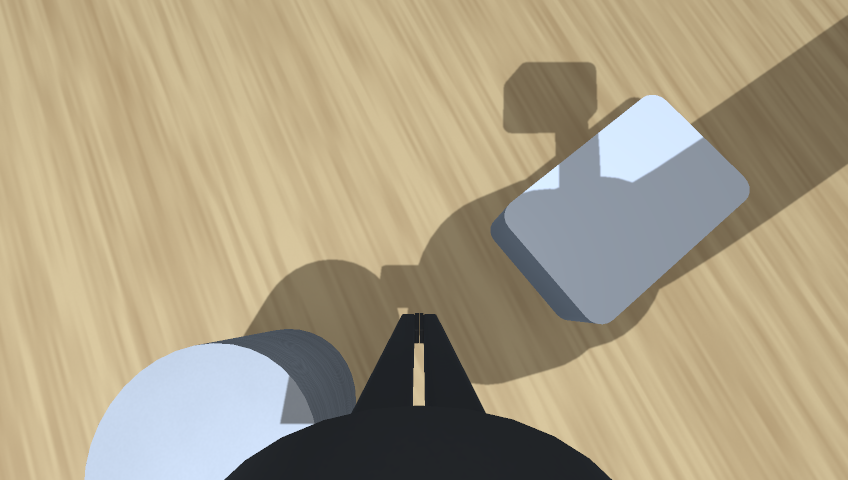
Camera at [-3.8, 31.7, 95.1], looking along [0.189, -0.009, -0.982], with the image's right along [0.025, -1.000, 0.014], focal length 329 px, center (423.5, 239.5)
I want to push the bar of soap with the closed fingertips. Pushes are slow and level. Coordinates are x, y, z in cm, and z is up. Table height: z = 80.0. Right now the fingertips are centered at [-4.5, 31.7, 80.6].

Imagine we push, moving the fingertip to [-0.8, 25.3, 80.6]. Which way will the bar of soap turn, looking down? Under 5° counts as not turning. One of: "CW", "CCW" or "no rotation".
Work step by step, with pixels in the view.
The push goes from [419, 318] to [563, 237].
In the view, it goes mostly right.
The center of mass is at [609, 210]. Projected to the push's height, it's at [600, 215].
The push's line passes through the center of mass.
Pushing right, through the center of mass, slides it with almost no turn.
Answer: no rotation

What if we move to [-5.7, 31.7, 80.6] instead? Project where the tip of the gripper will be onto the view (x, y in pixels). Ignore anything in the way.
[418, 347]

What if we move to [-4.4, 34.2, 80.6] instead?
[360, 314]
